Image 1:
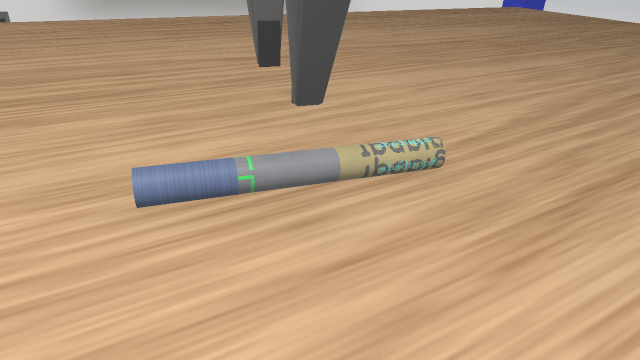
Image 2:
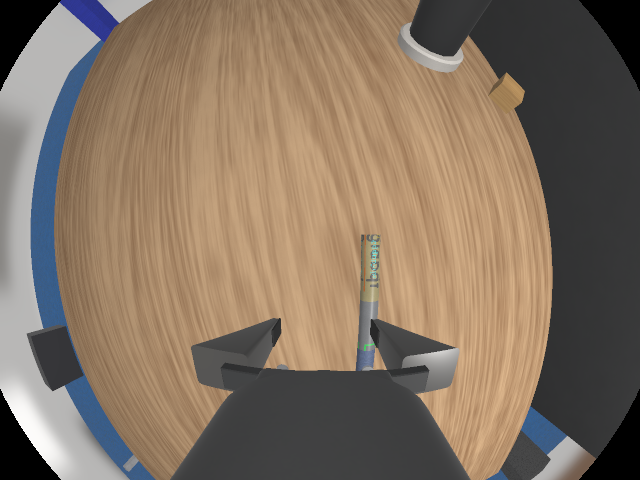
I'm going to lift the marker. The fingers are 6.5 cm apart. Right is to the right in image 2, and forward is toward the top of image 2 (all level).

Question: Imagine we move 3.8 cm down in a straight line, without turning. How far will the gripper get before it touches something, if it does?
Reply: About 2.2 cm
